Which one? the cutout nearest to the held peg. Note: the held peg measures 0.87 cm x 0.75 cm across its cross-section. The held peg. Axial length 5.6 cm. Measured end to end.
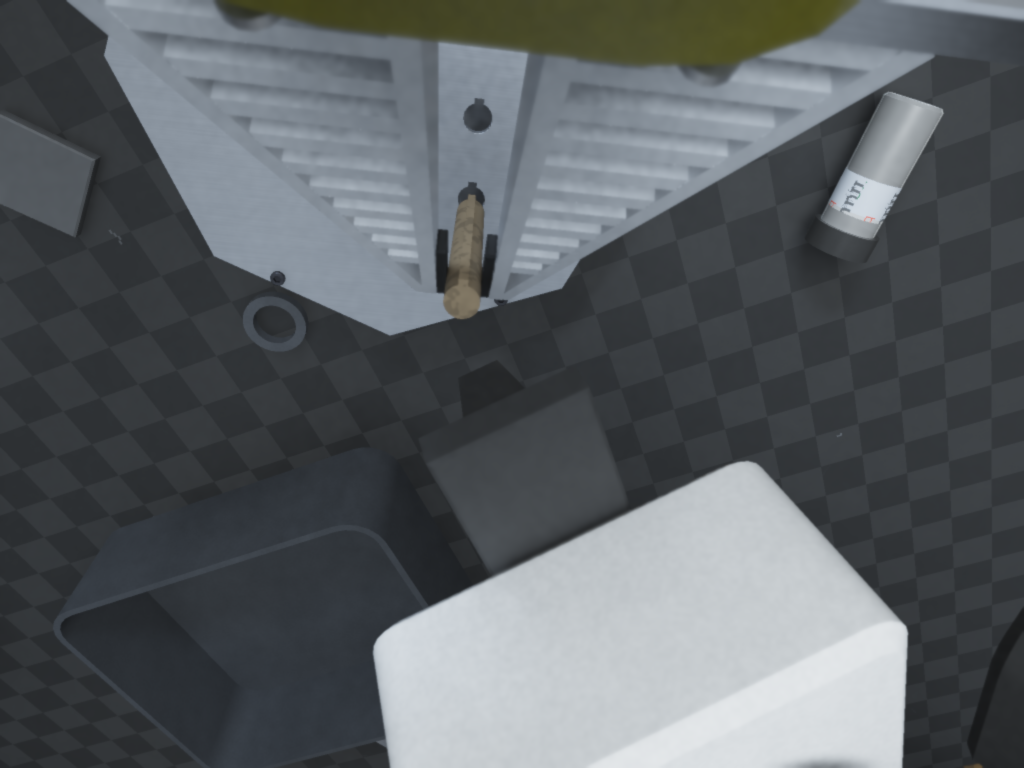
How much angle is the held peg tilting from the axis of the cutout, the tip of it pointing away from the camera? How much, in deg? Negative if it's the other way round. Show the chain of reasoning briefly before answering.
Tip at (470, 212)
50 mm back along its center line: (462, 290)
If it were straight, that would be at (464, 290)
The difference has a component of 0.1 px toward the camera
At about 4.4 px/mm, that's 0.1 / 4.4 = 0.0 mm
Its rear end leans asin(0.0 / 50) = 0° that way
Answer: 0
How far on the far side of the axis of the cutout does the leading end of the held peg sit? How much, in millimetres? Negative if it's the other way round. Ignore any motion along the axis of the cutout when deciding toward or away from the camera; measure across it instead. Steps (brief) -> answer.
Tip at (470, 212), cutout at (471, 199)
Gap along the axis ≈ 22.2 mm
Pushed straight in, it lands at (472, 188)
Its miss has a component of 11.2 px toward the camera
Scale that way ≈ 3.33 px/mm
Offset = 11.2 / 3.33 = 3.4 mm
Answer: -3.4
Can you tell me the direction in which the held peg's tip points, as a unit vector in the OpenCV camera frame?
[-0.02, -0.53, 0.85]
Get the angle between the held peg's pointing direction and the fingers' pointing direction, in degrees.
43 degrees
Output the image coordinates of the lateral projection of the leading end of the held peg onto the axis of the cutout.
(469, 224)
